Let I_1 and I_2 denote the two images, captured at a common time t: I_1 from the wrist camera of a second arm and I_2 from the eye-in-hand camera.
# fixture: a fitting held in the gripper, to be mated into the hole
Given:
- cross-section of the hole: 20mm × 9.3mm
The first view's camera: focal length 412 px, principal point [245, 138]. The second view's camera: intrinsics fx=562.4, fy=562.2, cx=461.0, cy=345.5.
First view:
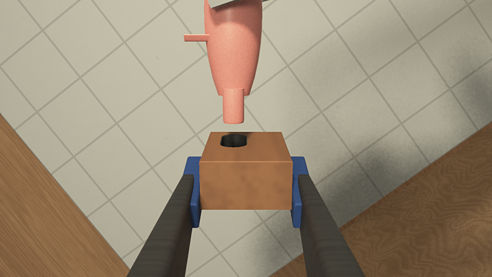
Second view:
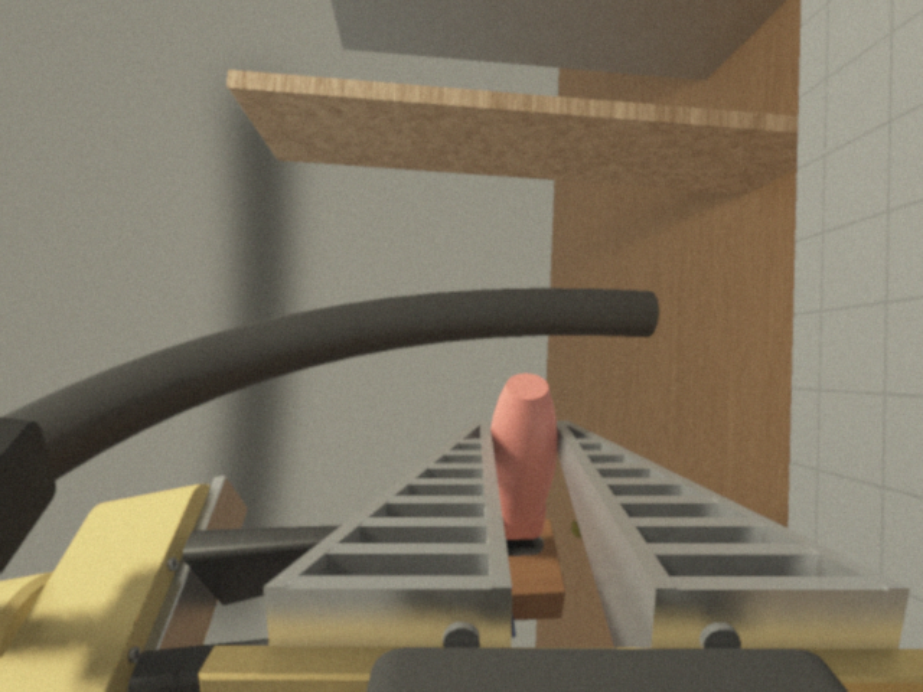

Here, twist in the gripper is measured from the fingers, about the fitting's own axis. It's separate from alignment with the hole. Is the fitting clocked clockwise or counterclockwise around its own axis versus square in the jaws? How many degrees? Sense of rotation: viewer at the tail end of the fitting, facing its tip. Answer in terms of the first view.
3° counterclockwise
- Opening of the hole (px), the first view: [234, 140]
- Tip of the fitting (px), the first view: [233, 119]
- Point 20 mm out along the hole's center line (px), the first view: [233, 86]
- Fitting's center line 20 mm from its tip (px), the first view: [233, 64]
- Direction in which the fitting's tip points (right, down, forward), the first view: [0.00, 0.97, 0.24]
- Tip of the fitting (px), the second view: [517, 529]
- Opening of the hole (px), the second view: [514, 543]
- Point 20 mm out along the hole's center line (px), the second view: [517, 506]
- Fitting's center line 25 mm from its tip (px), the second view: [520, 480]
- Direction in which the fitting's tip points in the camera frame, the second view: [0.01, 0.82, 0.57]
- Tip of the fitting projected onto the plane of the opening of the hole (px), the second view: [516, 543]
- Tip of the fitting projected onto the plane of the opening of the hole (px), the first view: [234, 139]
